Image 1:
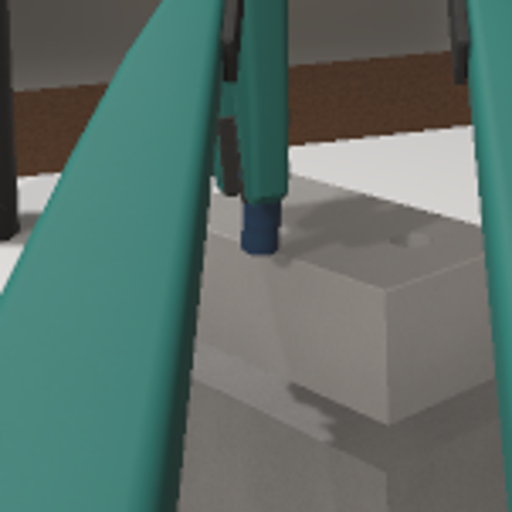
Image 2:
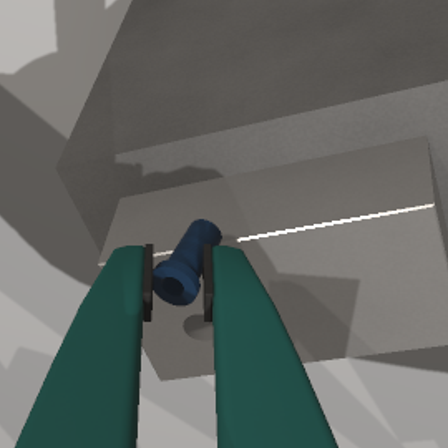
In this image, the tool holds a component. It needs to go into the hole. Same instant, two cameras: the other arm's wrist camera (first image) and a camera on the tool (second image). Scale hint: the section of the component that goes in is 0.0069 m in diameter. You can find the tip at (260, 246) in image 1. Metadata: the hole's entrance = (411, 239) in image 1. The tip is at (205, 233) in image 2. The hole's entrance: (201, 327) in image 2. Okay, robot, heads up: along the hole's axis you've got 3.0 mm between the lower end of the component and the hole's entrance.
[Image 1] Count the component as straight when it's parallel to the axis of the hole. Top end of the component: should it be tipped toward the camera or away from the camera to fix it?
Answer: away
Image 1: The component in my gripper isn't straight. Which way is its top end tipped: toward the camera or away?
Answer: Toward the camera.
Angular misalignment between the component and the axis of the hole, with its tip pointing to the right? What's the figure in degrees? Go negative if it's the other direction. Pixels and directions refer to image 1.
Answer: -5
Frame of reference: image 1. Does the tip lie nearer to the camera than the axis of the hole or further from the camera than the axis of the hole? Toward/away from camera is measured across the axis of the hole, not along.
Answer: nearer
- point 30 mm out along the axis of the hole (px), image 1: (408, 81)
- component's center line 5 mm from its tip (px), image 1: (261, 221)
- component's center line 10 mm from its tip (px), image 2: (186, 265)
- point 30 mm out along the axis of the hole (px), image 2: (180, 438)
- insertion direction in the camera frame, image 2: [0.15, -0.64, 0.75]
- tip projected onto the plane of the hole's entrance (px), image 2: (207, 224)
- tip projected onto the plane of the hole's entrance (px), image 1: (260, 262)
